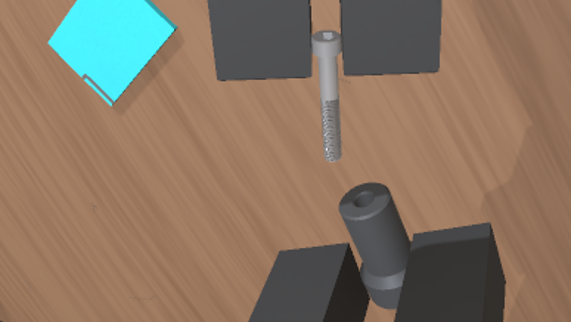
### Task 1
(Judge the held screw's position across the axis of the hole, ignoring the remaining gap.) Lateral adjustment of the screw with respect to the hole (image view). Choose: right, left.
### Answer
Right

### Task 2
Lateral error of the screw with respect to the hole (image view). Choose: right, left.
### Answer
Left

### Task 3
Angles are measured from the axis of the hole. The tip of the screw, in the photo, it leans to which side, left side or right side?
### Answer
left

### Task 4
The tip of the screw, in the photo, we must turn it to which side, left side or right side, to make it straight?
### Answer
right

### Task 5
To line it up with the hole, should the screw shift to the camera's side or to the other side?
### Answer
the camera's side
